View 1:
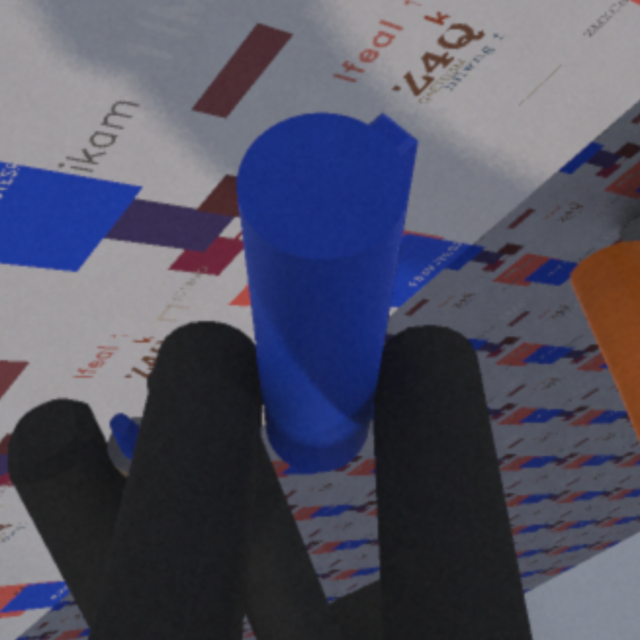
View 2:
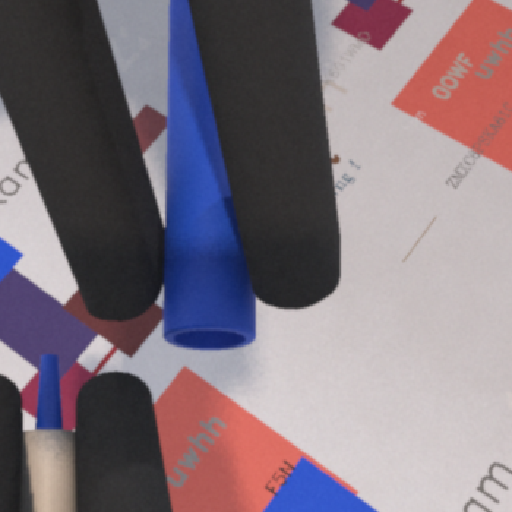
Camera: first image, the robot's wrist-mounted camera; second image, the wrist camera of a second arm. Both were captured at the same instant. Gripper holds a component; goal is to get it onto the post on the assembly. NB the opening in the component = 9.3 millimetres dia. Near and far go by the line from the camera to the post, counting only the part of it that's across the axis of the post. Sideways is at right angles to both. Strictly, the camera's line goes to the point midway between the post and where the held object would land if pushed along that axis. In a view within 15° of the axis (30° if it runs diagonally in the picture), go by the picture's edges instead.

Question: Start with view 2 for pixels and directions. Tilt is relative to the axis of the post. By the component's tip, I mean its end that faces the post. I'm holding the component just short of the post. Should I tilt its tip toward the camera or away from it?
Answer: Away from the camera.

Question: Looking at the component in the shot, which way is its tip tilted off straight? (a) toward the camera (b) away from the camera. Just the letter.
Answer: a

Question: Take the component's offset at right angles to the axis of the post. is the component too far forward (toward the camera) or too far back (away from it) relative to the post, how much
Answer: too far forward, 7.3 mm

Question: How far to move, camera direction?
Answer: 7.3 mm away from the camera.

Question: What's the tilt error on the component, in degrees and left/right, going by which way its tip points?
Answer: 3° left

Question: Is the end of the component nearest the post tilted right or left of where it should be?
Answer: left

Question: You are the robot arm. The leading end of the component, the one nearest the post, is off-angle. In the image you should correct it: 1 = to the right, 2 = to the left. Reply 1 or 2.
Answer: 1

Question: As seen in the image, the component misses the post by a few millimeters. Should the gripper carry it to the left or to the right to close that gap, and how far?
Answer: To the left, 21.2 mm

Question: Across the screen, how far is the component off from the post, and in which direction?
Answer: 21.2 mm to the right

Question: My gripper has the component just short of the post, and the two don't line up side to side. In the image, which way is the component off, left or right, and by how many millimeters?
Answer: Right, 21.2 mm
